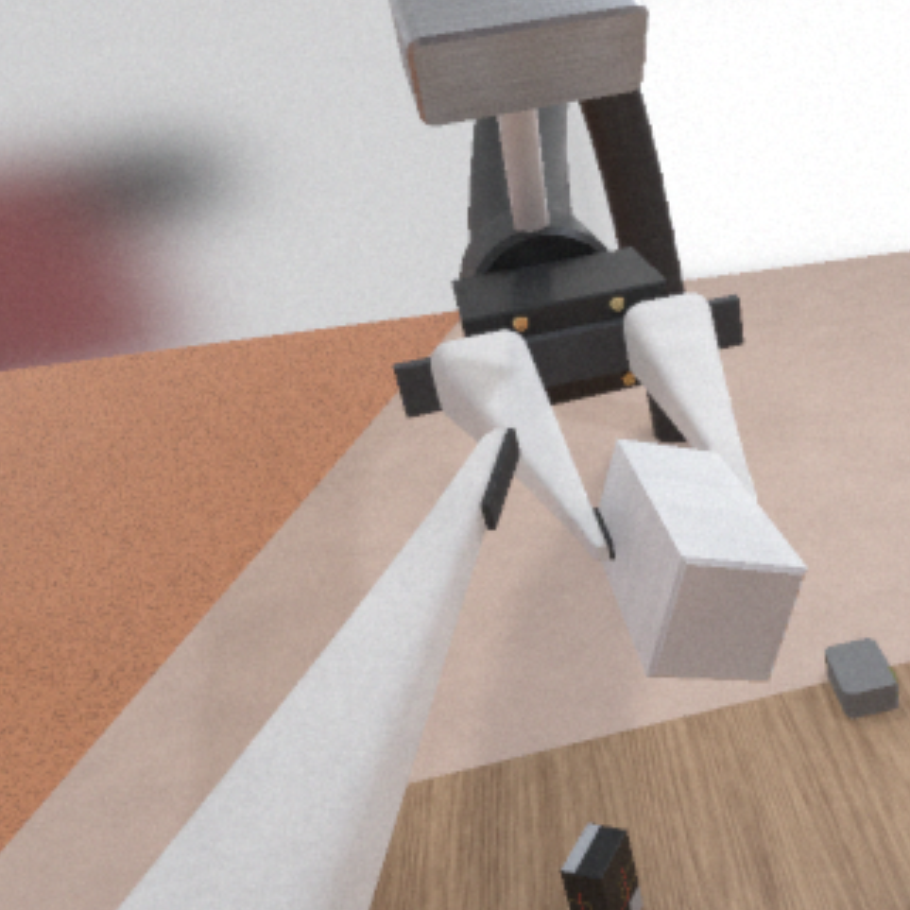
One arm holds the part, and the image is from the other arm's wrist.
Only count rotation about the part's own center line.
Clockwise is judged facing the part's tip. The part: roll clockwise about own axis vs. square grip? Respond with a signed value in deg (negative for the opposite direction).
+23
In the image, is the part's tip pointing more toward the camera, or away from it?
toward
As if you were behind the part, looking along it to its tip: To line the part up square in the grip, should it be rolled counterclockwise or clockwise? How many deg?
clockwise, 23 degrees
